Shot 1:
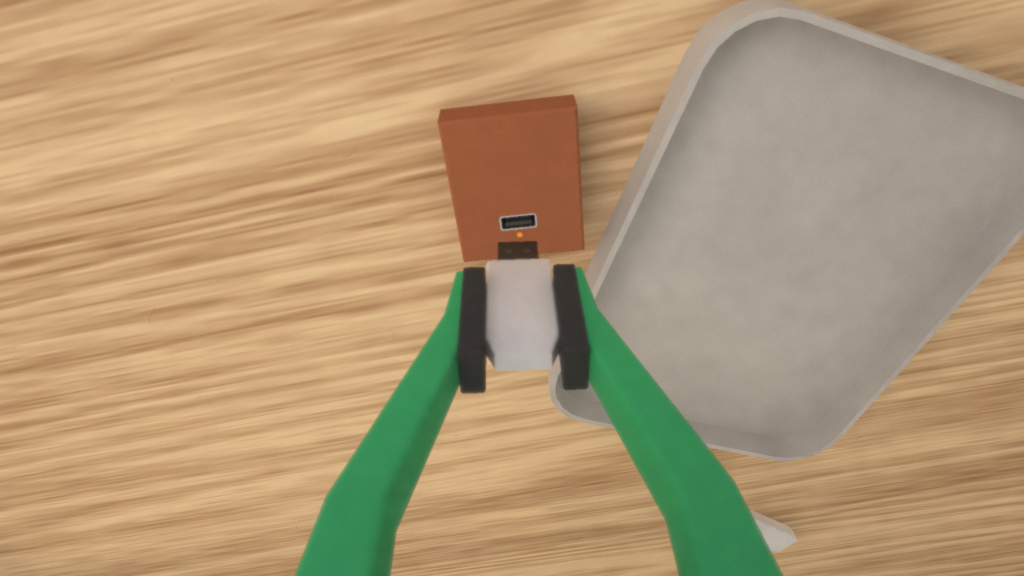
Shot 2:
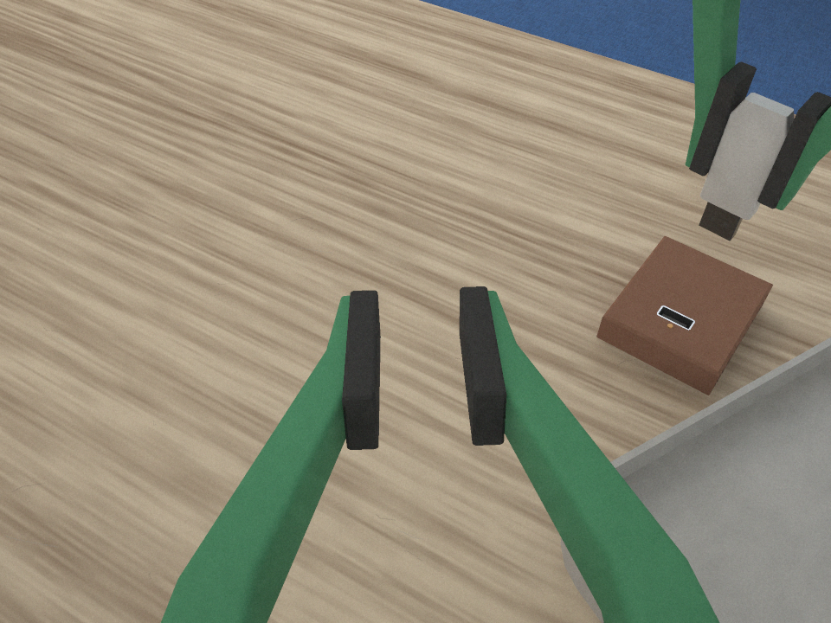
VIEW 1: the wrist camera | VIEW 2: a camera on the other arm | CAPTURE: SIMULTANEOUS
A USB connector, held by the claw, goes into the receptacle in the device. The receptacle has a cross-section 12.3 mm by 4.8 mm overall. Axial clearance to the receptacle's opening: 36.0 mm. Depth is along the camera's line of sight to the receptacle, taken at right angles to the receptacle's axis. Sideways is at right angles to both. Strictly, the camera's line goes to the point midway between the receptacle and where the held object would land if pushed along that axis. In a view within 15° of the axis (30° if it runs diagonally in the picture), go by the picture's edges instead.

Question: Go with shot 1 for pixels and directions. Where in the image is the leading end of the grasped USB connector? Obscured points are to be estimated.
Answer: (517, 247)
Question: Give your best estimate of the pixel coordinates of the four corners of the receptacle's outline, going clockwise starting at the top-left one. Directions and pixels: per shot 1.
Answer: (500, 218), (534, 214), (535, 225), (502, 229)
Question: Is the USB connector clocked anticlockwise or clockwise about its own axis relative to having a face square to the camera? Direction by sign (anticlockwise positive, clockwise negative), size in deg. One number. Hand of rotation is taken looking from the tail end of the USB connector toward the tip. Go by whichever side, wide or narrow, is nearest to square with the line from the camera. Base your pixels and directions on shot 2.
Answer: -12.7
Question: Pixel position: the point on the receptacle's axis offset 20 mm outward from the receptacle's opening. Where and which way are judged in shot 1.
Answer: (520, 251)
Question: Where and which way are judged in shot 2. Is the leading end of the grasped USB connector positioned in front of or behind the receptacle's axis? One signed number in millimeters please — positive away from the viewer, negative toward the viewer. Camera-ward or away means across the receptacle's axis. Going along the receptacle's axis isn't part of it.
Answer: 12
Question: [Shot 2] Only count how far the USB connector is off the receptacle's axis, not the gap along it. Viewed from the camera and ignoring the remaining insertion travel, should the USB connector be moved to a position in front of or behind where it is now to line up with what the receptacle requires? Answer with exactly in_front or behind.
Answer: in_front
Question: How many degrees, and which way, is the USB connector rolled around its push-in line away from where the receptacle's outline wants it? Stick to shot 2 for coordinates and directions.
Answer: 4.7° clockwise.
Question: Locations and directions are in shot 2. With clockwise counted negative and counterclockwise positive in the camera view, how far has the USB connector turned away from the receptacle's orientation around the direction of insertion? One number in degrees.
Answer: -4.7°
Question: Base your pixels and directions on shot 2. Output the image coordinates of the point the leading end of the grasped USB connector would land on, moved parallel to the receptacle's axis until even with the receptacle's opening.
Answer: (688, 299)
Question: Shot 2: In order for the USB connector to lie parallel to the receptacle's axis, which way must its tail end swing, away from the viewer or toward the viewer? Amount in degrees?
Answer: 0.0 deg
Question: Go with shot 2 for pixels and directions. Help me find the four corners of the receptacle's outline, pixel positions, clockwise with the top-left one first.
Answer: (663, 306), (693, 321), (688, 329), (657, 314)
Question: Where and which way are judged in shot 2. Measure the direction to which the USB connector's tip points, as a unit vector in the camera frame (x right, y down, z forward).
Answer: [-0.01, 0.65, 0.76]
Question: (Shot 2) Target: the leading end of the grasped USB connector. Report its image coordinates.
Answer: (716, 230)
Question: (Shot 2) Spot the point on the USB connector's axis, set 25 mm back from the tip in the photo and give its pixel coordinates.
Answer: (740, 173)
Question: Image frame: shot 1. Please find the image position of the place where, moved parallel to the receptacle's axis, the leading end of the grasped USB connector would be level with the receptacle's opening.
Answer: (514, 193)
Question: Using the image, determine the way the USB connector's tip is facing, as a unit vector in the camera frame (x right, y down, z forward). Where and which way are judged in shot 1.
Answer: [-0.03, -0.58, 0.82]
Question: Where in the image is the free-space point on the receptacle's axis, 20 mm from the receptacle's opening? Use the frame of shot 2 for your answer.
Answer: (690, 281)
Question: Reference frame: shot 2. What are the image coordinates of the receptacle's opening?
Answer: (675, 317)
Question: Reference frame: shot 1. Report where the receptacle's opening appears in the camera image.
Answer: (518, 222)
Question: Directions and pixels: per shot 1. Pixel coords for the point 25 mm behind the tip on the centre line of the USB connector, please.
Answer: (520, 295)
